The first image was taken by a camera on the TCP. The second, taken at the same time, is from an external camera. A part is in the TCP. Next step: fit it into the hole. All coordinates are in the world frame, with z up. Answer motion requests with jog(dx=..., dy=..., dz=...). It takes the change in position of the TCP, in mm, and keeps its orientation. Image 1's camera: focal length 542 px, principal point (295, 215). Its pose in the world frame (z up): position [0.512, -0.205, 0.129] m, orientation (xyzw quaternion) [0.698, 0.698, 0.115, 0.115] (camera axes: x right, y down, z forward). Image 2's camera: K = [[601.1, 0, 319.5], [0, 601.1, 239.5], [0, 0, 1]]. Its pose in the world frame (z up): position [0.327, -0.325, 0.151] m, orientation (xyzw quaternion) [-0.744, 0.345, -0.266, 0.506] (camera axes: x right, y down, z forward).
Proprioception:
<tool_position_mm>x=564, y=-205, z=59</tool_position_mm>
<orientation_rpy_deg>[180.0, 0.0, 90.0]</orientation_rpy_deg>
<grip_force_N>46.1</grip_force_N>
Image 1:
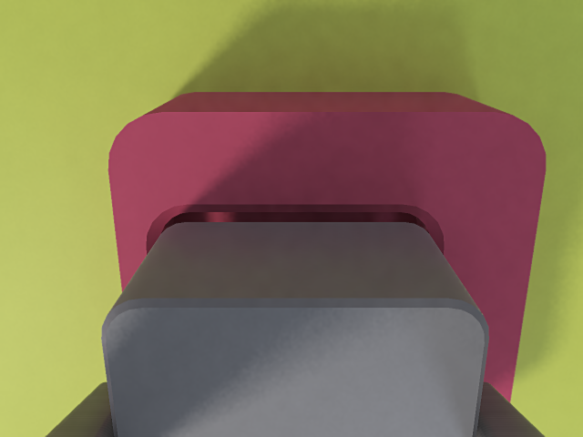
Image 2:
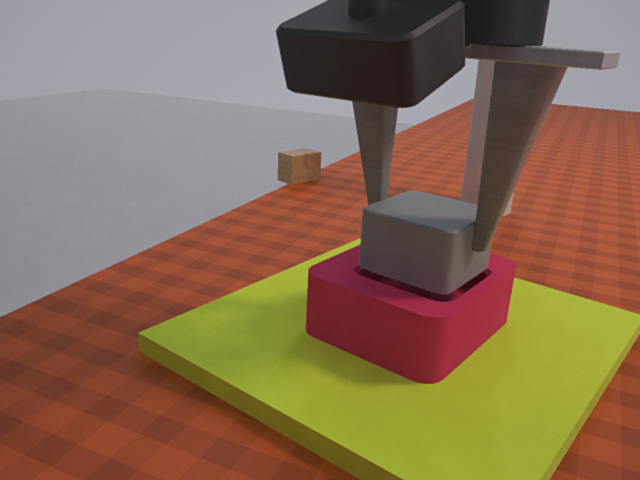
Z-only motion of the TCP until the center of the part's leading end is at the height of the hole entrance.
jog(dx=0, dy=0, dz=-2)
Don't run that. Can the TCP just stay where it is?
jog(dx=0, dy=0, dz=0)
